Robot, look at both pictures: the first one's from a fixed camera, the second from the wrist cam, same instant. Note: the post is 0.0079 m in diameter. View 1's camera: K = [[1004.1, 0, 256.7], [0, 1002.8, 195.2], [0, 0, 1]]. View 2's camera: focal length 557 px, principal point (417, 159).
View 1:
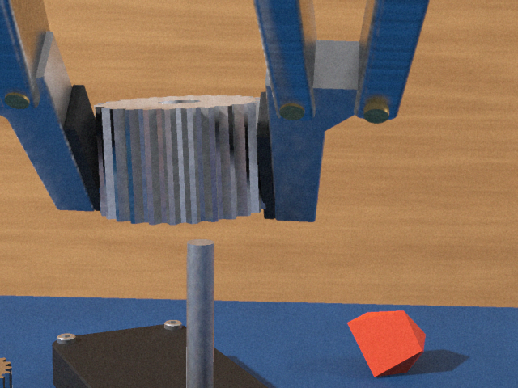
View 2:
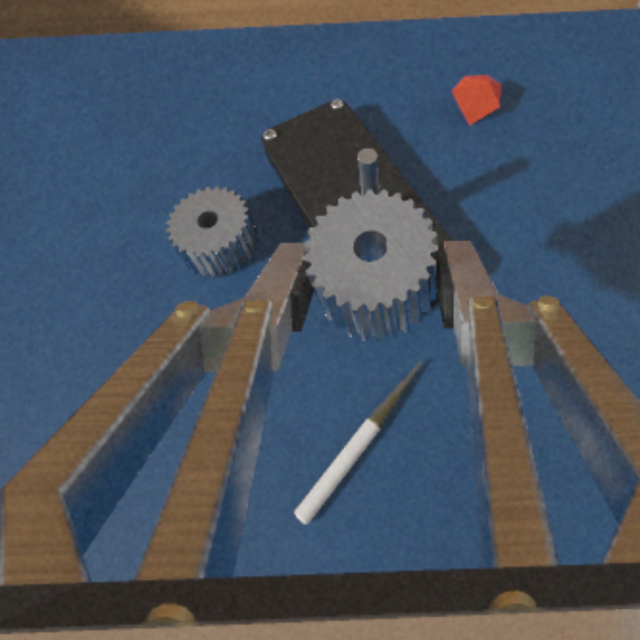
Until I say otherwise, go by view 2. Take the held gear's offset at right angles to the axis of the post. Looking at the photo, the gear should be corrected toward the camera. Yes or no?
No

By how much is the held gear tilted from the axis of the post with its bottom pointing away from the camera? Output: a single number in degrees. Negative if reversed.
-1
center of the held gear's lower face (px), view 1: (184, 208)
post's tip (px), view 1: (200, 242)
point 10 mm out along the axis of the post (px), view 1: (200, 207)
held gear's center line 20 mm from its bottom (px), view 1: (180, 116)
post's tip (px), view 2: (367, 156)
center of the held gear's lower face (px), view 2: (378, 282)
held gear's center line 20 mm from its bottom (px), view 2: (371, 251)
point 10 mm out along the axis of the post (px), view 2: (366, 140)
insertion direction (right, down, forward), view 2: [-0.02, 0.59, 0.80]
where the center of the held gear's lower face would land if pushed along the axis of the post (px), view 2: (380, 310)
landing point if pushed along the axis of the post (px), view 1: (183, 307)
